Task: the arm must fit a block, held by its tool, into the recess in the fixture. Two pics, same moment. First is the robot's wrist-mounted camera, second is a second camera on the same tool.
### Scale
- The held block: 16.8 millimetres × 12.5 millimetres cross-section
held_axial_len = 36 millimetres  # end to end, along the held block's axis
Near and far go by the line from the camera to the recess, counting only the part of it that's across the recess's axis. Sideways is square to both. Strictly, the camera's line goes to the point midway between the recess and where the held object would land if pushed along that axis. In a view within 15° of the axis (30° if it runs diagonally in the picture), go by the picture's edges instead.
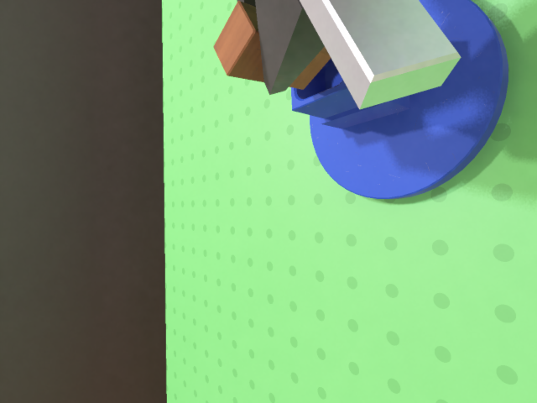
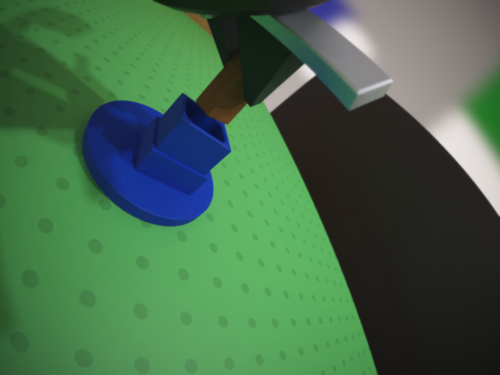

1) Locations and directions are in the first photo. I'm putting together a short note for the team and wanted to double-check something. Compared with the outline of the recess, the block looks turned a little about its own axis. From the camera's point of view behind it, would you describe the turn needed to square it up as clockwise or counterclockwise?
Clockwise
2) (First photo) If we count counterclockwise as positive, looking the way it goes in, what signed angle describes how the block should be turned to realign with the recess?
-25°
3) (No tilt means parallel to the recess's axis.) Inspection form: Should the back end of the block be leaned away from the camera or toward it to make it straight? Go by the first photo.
The back end should be leaned 5° away from the camera.
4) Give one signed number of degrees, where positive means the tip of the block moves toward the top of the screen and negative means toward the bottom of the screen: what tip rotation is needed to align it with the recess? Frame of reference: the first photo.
-4
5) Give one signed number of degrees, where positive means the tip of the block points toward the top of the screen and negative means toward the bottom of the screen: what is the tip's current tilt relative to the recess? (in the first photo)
4
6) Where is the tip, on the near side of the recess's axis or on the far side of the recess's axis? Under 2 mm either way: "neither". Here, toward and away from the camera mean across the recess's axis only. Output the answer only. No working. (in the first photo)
neither
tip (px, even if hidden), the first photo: (310, 61)
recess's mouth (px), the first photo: (317, 65)
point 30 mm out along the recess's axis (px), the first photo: (254, 40)
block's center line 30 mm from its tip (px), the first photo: (246, 43)
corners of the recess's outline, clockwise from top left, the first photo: (293, 53), (342, 23), (345, 80), (295, 101)
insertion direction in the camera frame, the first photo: [0.76, 0.00, 0.64]
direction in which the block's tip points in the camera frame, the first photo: [0.73, -0.11, 0.67]
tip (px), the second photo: (211, 113)
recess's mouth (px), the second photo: (206, 120)
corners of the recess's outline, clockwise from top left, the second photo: (186, 97), (221, 122), (226, 144), (187, 118)
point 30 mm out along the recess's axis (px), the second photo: (250, 78)
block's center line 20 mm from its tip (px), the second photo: (239, 82)
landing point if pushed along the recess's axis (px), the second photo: (205, 119)
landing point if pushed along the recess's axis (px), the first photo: (319, 64)
